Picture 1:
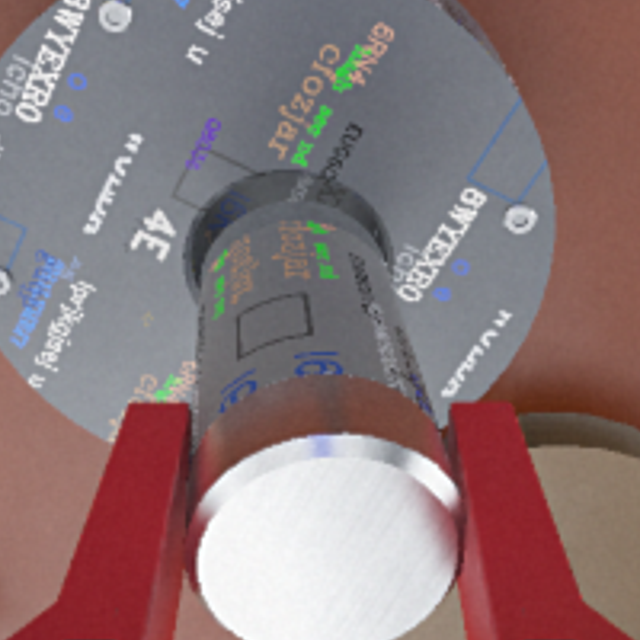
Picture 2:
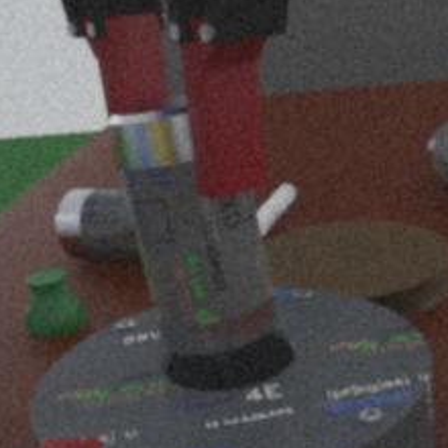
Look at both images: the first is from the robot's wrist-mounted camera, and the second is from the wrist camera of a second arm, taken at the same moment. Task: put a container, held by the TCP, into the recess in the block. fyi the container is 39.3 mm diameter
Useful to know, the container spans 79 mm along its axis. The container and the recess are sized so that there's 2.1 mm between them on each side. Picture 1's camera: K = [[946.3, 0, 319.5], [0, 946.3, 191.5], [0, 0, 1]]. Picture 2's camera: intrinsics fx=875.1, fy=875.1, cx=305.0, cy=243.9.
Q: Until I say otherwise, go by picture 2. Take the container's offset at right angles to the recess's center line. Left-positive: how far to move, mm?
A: -1.5 mm

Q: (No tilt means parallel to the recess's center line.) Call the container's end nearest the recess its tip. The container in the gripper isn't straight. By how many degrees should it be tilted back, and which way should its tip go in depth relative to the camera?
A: 4°, tip away from the camera

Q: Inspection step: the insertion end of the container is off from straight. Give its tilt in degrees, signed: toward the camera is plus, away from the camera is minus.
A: 4°

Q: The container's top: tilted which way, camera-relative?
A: Away from the camera.

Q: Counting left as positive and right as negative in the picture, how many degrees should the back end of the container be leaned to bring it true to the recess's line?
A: -5°

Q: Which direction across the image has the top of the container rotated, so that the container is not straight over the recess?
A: Left

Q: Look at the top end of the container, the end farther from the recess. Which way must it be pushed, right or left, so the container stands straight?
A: Right
